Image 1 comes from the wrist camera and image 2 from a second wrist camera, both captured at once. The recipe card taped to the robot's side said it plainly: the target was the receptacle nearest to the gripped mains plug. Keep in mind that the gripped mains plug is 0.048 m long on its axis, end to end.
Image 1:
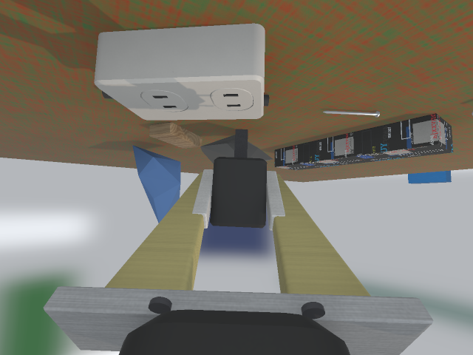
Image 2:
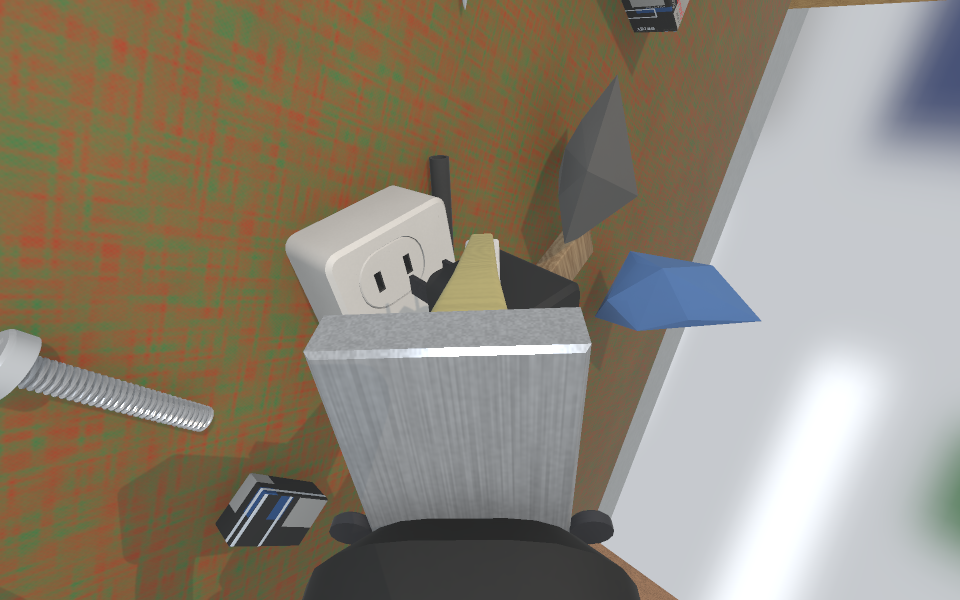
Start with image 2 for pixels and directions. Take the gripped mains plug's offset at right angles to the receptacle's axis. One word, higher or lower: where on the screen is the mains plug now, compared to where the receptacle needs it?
higher

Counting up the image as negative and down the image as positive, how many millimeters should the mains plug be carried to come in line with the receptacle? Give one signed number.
+3.7 mm

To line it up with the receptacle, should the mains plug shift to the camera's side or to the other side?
the other side

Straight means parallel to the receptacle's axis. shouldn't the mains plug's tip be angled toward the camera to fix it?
yes

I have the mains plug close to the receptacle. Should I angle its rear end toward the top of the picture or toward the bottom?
Top

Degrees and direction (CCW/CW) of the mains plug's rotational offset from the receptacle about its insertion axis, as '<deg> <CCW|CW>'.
6 CW
